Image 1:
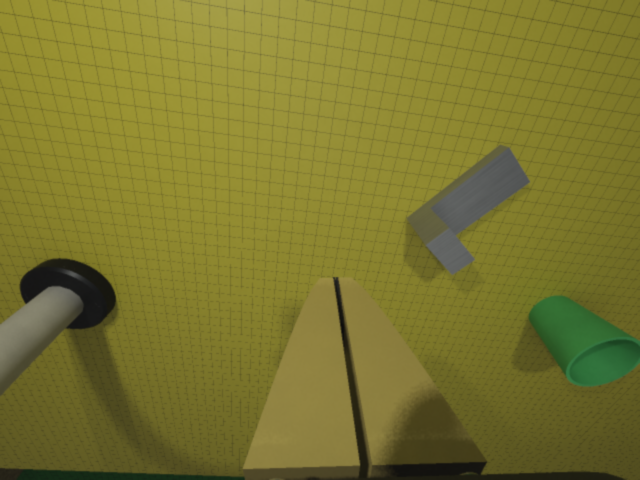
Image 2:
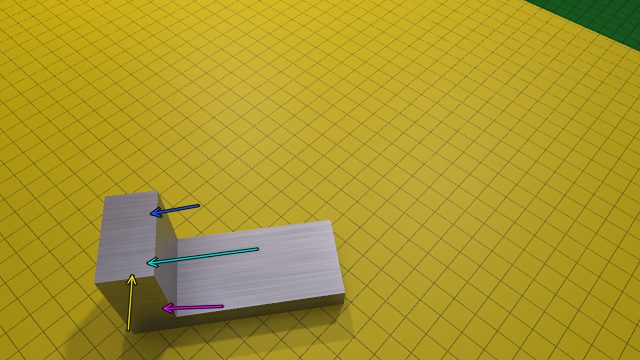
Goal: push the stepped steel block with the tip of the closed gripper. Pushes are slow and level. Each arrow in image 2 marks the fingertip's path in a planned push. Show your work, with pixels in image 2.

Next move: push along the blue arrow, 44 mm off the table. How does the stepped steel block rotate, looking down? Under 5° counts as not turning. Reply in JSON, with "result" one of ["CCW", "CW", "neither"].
Center of mass: (200, 267)
Path: (198, 205) to (152, 213)
Looking along the push, its line passes 22 mm right of the center of mass.
Pushing on the right turns it counterclockwise.
Answer: {"result": "CCW"}
